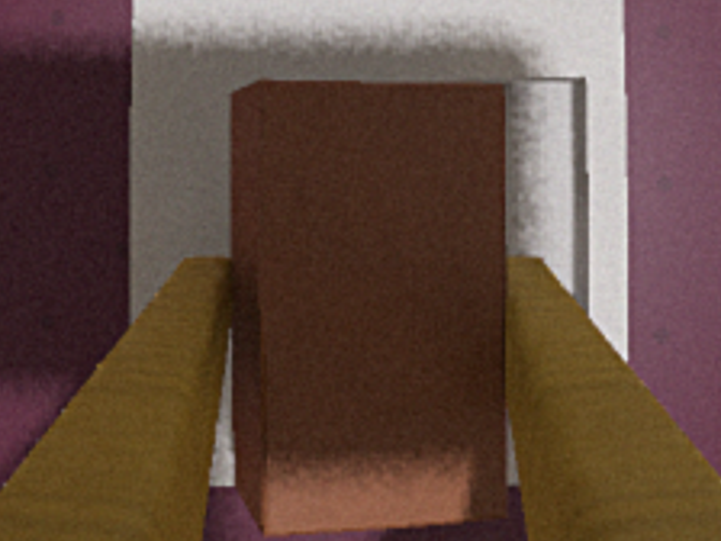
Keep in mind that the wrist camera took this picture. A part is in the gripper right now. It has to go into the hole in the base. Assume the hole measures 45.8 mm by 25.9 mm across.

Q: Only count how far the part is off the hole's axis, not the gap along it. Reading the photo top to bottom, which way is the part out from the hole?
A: Toward the bottom

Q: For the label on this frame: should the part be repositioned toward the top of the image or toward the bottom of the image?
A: Top

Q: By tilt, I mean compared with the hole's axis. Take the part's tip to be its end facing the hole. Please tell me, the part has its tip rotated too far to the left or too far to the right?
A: Too far to the left.

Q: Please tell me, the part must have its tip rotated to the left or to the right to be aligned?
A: To the right.

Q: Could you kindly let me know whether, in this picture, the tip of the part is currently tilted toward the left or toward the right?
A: The tip is tilted toward the left.

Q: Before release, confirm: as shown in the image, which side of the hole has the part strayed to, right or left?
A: Left

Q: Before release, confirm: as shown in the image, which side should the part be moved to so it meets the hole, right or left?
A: Right

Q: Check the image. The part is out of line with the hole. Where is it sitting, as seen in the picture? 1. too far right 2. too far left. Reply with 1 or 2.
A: 2
